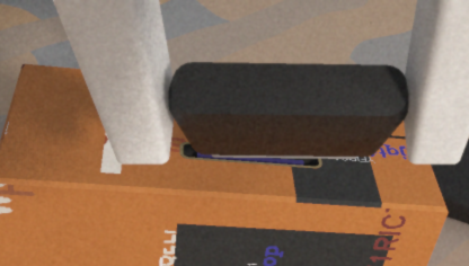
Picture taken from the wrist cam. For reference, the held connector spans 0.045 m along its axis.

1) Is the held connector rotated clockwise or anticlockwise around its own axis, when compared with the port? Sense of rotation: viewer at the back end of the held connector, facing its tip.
Clockwise
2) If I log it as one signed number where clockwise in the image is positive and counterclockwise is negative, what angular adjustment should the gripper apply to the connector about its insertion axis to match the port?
-1.7°
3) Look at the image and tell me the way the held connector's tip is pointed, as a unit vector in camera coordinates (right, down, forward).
[-0.03, 0.02, 1.00]
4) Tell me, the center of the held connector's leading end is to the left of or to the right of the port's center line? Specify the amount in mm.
6.1 mm right
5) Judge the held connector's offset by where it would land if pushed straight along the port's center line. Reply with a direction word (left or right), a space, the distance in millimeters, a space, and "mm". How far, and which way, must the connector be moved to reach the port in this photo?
left 6.1 mm
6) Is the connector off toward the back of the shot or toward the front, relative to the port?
Toward the front
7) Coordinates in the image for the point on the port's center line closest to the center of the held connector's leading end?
(259, 108)
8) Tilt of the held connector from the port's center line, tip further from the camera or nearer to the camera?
Further
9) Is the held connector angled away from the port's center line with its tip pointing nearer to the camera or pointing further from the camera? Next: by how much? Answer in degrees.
45.8° further
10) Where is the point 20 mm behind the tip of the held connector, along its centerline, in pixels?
(286, 126)
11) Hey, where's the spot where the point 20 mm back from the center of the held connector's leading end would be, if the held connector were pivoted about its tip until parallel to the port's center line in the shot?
(303, 50)
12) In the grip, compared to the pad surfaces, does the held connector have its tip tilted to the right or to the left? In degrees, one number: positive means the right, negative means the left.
-1.5
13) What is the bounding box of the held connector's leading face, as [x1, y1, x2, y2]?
[209, 135, 359, 159]
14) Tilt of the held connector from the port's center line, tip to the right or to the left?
Right
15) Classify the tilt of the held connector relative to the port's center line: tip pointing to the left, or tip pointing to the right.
Right
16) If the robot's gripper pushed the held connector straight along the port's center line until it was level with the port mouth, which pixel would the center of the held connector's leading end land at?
(275, 193)
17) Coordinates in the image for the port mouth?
(251, 155)
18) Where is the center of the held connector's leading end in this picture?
(284, 147)
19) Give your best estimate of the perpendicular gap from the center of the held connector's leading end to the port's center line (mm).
12.8
